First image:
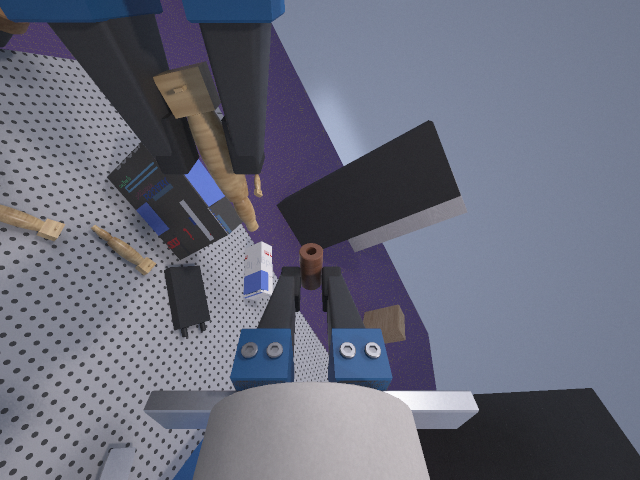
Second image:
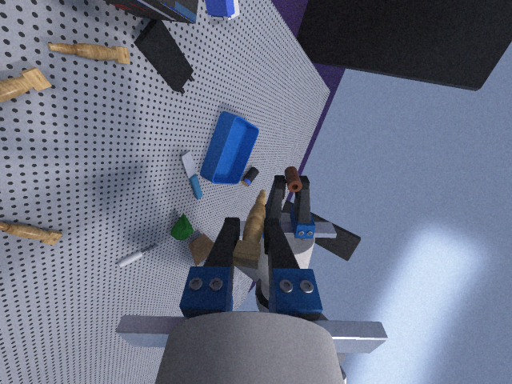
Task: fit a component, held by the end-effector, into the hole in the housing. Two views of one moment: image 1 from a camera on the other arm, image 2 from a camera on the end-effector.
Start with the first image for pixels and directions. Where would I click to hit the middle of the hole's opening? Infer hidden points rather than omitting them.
(311, 250)
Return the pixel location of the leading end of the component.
(253, 228)
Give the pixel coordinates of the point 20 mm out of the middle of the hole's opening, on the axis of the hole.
(311, 217)
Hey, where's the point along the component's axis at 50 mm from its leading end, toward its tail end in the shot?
(199, 110)
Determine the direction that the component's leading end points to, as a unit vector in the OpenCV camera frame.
[0.18, 0.70, 0.69]
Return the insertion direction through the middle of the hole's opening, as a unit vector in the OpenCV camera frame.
[0.00, 0.72, 0.69]
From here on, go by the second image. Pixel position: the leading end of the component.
(262, 192)
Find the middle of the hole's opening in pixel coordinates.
(294, 187)
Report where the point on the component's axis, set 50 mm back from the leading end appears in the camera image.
(249, 245)
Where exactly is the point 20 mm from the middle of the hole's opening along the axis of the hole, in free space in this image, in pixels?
(299, 203)
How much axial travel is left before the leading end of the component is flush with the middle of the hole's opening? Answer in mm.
11.6 mm
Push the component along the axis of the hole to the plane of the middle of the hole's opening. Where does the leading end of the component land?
(262, 183)
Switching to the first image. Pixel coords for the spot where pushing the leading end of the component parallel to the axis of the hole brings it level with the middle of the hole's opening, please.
(257, 246)
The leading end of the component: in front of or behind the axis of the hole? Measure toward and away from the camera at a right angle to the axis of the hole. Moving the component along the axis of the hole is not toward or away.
Behind
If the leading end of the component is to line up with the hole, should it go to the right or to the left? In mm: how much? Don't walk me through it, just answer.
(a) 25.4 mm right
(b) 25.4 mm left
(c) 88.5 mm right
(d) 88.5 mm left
a
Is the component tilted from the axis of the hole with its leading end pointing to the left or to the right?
Right
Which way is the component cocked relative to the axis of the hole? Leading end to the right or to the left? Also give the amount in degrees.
Right, 10°
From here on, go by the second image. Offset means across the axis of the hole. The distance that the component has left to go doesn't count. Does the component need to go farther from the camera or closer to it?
Farther from the camera, by 8.7 mm.
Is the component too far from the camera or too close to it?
Too close to the camera, by 8.7 mm.
